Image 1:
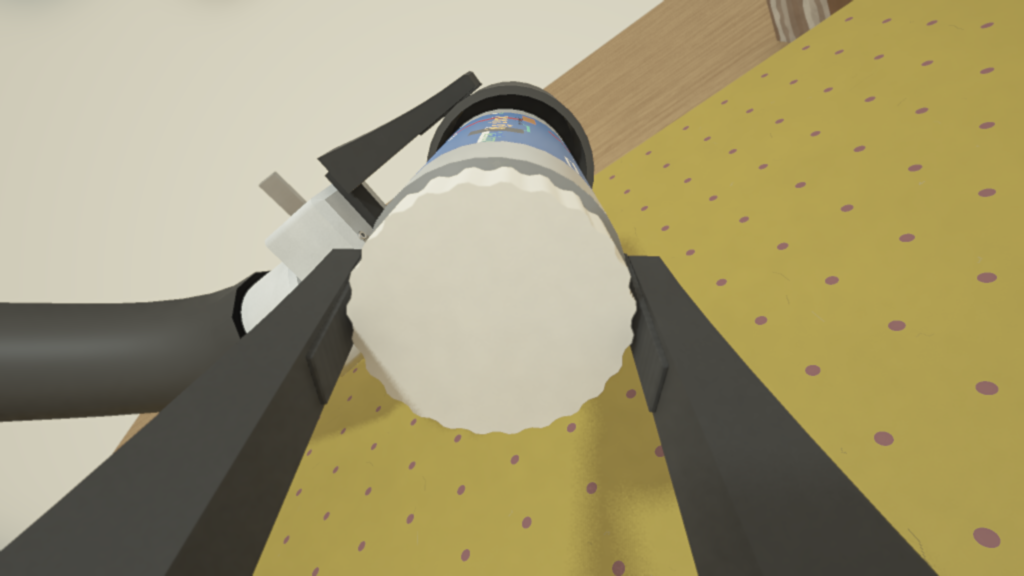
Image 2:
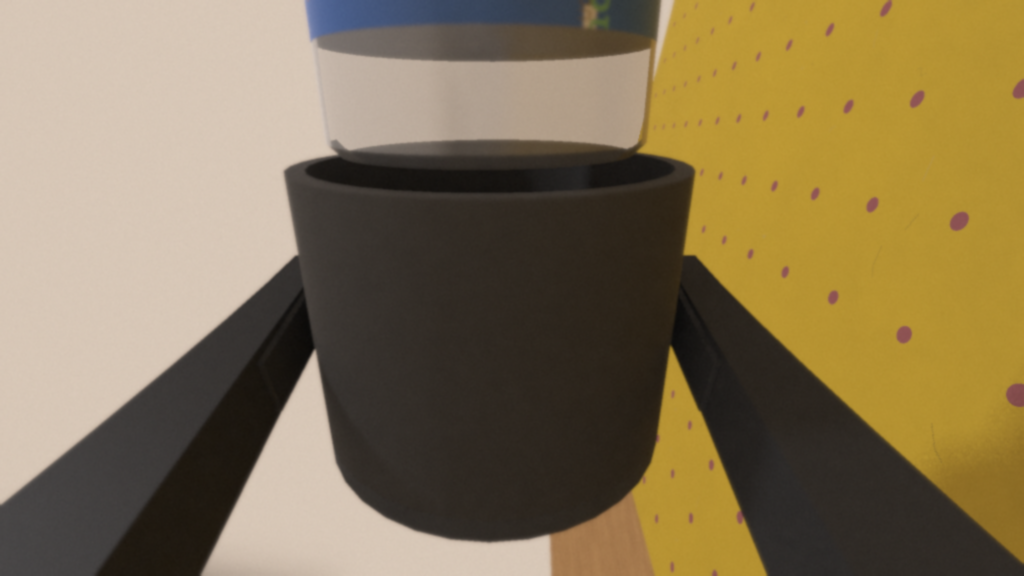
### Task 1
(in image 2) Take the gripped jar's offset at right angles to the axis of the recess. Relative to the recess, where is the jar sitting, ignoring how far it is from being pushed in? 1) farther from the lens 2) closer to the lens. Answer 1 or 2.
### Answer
2
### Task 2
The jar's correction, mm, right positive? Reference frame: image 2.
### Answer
0.6 mm
